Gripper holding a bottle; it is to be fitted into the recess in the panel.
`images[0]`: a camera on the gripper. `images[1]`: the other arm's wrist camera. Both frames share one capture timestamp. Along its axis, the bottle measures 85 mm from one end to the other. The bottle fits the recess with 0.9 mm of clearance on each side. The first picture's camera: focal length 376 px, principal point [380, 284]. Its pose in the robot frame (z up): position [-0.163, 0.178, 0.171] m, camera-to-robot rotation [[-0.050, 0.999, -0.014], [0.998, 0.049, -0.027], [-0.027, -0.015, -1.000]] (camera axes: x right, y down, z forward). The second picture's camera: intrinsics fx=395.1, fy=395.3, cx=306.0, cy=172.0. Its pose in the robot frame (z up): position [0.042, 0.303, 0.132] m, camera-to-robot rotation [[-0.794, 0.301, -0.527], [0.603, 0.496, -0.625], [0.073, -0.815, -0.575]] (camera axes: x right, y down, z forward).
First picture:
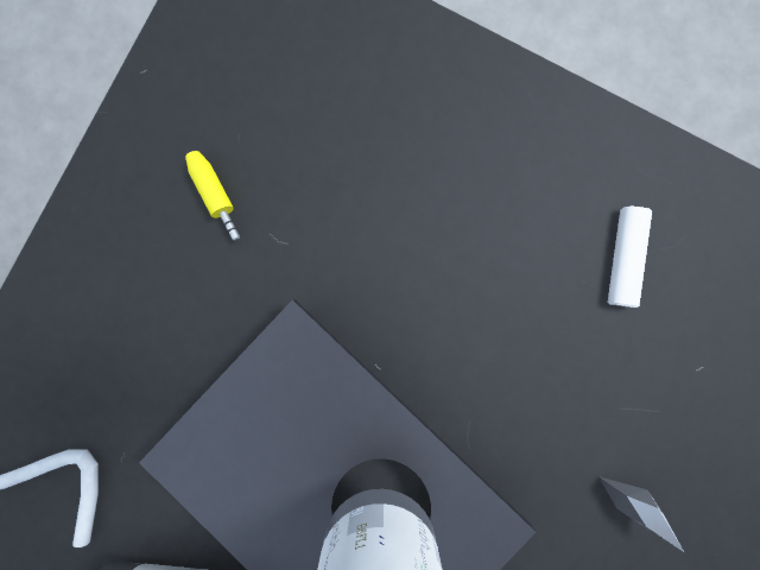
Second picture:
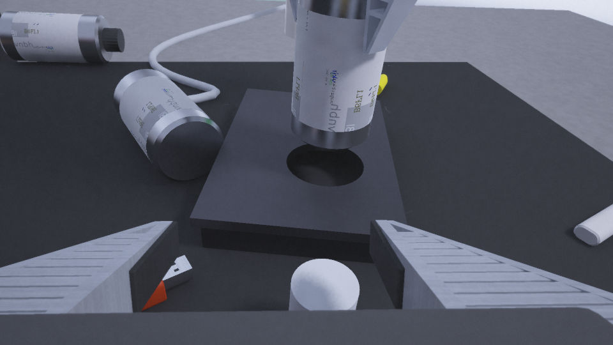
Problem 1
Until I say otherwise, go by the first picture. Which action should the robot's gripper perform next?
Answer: It's lined up and straight, so push it straight in.

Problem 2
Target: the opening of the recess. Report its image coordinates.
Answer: [381, 509]

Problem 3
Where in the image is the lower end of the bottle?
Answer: [380, 540]

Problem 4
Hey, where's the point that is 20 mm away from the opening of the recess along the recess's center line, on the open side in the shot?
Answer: [379, 542]

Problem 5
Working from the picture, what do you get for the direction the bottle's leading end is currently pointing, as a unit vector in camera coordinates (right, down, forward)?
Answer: [0.00, 0.00, 1.00]

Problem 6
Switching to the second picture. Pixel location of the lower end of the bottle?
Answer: [329, 130]

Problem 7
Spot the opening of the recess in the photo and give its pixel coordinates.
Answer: [325, 162]

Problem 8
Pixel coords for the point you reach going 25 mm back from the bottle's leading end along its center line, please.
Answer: [335, 82]

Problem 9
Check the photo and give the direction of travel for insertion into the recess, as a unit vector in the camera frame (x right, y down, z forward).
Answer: [-0.07, 0.81, 0.58]

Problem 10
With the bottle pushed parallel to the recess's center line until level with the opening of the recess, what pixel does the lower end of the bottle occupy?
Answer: [325, 162]

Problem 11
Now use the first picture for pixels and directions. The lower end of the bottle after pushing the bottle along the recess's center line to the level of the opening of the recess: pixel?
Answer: [381, 508]
